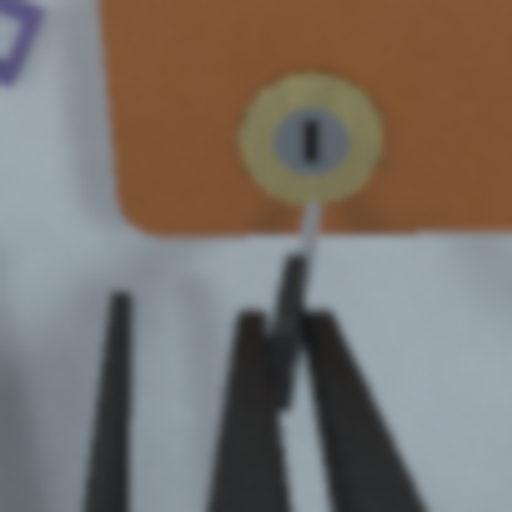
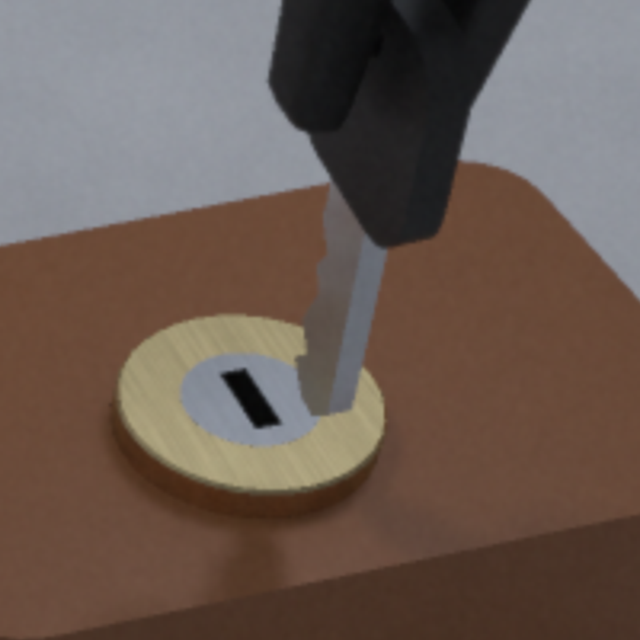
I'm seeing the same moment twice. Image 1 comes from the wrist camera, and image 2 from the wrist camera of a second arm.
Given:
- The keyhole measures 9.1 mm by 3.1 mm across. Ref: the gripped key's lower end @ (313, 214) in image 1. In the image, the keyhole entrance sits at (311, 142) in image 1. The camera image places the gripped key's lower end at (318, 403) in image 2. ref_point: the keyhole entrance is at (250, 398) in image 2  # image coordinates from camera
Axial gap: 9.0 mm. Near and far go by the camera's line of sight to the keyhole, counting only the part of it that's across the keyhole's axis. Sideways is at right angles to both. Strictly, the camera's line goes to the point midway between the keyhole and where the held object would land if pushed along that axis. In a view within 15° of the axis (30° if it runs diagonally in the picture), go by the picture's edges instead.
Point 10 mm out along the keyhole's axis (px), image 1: (311, 164)
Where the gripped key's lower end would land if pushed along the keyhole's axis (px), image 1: (313, 193)
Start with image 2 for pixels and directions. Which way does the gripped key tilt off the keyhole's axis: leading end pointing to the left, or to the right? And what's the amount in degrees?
4 degrees right
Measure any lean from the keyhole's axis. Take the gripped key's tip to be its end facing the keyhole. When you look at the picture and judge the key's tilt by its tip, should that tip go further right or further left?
The tip should go further left.
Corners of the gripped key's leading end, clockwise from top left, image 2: (301, 397), (325, 391), (335, 409), (311, 415)
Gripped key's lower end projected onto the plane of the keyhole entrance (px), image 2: (298, 468)
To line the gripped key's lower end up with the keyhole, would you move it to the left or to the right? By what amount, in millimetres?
6.5 mm left
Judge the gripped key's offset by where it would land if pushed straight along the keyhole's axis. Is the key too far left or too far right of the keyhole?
right
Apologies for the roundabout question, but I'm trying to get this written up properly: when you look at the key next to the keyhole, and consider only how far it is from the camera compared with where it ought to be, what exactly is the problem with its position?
It's too close to the camera
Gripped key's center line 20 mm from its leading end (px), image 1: (301, 271)
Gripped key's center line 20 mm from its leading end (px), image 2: (348, 252)
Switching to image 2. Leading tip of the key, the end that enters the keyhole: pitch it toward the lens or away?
Toward the lens
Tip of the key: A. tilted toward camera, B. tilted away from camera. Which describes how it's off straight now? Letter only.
B
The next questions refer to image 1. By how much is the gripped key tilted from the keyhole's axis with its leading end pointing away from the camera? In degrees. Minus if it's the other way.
-2
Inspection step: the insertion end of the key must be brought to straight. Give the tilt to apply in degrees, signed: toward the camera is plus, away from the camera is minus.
-2°
